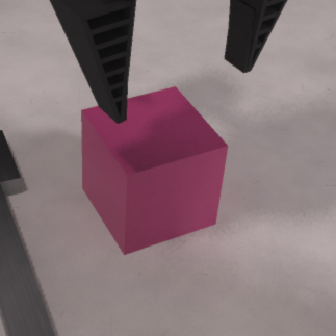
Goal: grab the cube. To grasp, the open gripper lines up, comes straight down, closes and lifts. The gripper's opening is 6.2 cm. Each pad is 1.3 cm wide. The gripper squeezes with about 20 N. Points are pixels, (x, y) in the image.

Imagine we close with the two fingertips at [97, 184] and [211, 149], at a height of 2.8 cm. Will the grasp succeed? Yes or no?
Yes
